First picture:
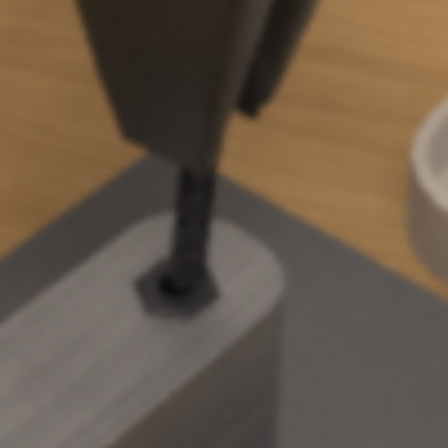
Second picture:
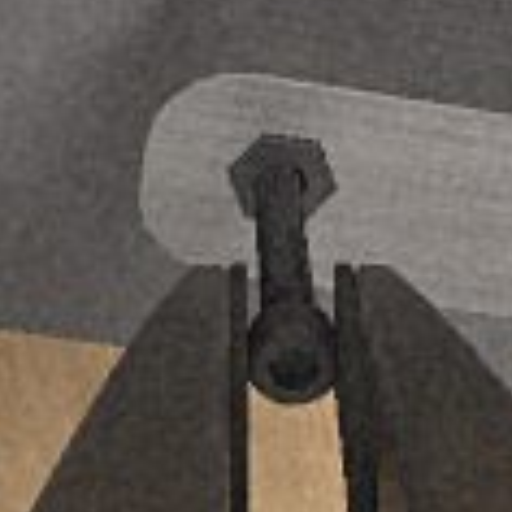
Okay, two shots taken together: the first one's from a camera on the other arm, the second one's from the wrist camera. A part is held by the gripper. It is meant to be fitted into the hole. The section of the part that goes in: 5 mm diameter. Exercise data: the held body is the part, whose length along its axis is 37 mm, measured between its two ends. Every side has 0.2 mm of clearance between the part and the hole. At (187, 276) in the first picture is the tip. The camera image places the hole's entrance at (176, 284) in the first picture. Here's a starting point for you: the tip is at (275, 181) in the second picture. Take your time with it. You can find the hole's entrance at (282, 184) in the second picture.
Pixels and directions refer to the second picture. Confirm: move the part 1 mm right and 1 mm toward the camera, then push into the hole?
No. That move goes the wrong way. Swing the part's back end 5° away from the camera, pivoting on its tip. Move the part 1 mm right and 1 mm away from the camera. Then slide it straight in.
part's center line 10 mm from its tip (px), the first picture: (192, 223)
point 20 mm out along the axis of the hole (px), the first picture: (174, 169)
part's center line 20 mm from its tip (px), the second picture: (284, 272)
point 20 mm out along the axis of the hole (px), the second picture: (288, 291)
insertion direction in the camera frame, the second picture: [0.02, -0.47, 0.88]
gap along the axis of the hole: 2 mm
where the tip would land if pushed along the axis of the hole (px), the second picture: (275, 174)
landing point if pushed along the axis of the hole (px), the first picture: (187, 284)

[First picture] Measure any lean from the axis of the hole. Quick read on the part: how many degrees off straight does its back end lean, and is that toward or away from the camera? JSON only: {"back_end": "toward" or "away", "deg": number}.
{"back_end": "toward", "deg": 4}

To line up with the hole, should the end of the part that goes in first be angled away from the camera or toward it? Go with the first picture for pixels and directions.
toward
